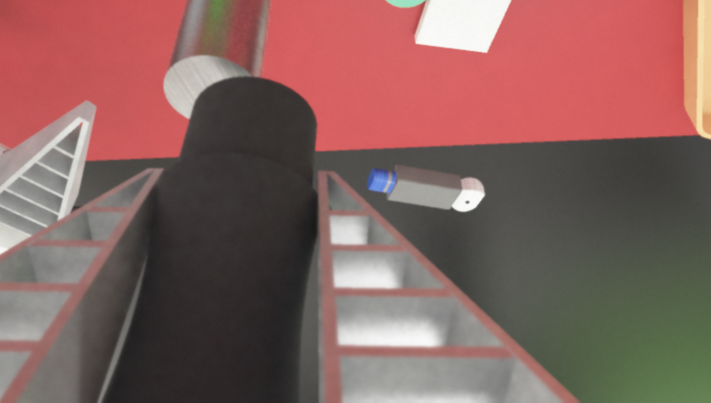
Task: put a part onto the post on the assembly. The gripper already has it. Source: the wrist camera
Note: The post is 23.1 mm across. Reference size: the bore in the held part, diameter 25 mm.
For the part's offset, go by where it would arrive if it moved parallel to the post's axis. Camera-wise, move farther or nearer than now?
Farther
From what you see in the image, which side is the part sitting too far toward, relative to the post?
The right
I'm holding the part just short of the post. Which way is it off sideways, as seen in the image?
Right.
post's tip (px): (212, 93)
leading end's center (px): (255, 122)
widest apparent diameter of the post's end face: 97 px
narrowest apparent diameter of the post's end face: 68 px
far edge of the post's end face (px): (208, 125)
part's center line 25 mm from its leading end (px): (238, 216)
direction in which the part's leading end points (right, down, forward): [0.07, -0.77, 0.64]
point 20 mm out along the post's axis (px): (199, 155)
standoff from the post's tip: 0.014 m
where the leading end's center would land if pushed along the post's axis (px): (260, 79)
